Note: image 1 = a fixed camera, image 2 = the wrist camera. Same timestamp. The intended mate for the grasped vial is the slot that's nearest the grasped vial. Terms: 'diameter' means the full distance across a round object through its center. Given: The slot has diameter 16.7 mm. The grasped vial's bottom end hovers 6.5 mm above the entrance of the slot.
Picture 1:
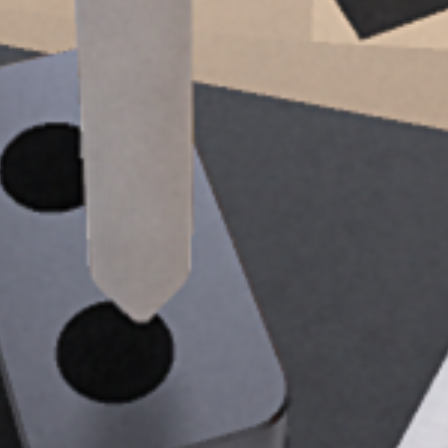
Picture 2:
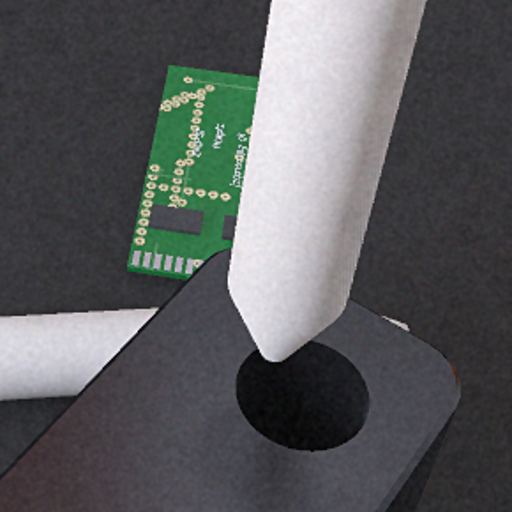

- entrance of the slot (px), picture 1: (115, 351)
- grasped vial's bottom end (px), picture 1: (141, 310)
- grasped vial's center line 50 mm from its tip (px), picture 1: (135, 88)
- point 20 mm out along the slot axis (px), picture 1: (111, 271)
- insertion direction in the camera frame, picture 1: [-0.01, 0.68, 0.73]
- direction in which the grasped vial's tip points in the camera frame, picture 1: [-0.01, 0.68, 0.73]
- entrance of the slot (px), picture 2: (302, 392)
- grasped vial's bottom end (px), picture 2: (274, 350)
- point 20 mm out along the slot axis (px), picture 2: (327, 291)
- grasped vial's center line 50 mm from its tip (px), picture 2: (340, 33)
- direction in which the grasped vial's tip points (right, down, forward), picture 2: [-0.03, 0.72, 0.69]
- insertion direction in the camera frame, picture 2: [-0.03, 0.72, 0.69]
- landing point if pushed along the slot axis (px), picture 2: (267, 381)
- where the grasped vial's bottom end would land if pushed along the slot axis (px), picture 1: (142, 335)

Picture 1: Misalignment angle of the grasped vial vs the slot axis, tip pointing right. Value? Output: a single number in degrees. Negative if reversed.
0

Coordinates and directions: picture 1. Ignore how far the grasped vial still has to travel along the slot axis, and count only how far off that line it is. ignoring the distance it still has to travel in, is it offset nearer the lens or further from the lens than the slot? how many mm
further from the lens, 2.3 mm

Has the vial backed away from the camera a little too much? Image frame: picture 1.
Yes

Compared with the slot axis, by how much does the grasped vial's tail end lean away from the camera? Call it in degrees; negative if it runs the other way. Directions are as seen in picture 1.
0

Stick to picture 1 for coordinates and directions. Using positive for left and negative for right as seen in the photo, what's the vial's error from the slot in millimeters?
-3.8 mm
